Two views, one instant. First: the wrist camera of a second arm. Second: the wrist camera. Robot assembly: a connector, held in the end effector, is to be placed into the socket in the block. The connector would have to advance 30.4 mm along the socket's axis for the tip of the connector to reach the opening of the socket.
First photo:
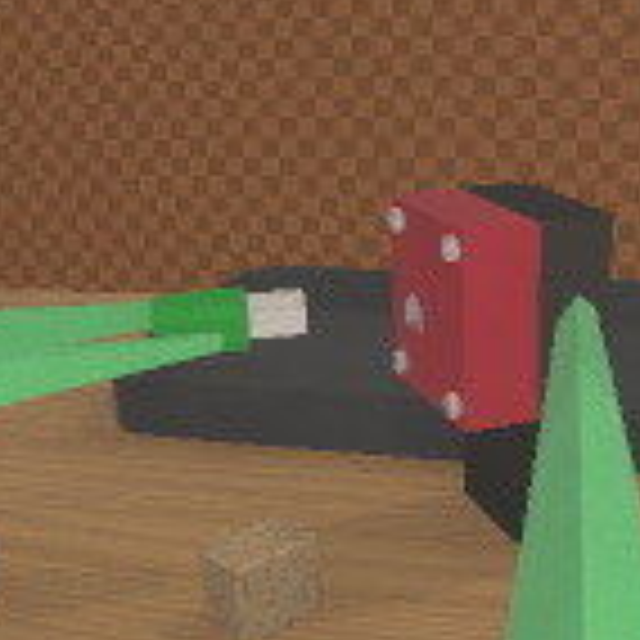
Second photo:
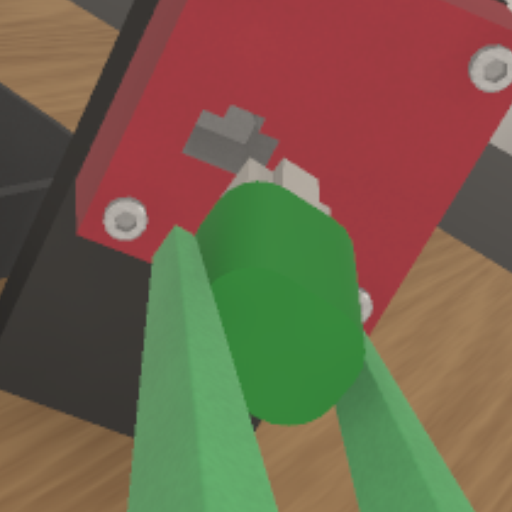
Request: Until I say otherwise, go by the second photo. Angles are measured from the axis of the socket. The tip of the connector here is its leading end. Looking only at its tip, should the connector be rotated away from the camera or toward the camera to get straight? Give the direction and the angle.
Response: Toward the camera, 6°
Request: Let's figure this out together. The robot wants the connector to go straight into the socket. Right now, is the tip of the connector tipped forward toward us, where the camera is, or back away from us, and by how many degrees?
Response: Back away from us, 6 degrees.
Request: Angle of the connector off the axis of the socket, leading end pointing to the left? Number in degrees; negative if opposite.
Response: -7
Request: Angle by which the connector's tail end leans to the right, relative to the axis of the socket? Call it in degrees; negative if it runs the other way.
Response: -7
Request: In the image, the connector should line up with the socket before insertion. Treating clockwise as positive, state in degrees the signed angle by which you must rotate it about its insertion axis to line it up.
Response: -8°
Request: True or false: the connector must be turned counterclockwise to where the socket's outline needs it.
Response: True
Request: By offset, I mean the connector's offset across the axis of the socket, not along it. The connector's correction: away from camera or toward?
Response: Away from the camera.
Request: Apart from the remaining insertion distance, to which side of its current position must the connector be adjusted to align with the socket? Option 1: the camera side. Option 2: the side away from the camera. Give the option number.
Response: 2
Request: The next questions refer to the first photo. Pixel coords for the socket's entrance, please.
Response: (414, 315)
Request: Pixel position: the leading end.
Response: (304, 312)
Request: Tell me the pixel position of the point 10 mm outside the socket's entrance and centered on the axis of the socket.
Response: (379, 320)
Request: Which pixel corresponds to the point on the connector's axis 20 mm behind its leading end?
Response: (227, 319)
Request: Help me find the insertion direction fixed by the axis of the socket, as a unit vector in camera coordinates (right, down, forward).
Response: [0.91, -0.15, 0.38]
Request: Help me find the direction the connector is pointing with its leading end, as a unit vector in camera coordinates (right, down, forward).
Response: [0.96, -0.10, 0.25]
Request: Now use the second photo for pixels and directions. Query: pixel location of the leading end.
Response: (274, 203)
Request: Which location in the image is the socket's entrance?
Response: (230, 146)
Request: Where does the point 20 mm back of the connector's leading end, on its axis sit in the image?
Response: (272, 268)
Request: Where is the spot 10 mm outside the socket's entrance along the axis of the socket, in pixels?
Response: (237, 173)
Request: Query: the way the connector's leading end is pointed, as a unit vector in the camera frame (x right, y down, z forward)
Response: [0.18, -0.41, 0.89]
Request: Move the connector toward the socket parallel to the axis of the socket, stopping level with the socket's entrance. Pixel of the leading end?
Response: (245, 115)
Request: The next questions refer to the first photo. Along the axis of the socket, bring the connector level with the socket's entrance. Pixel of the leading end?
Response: (413, 297)
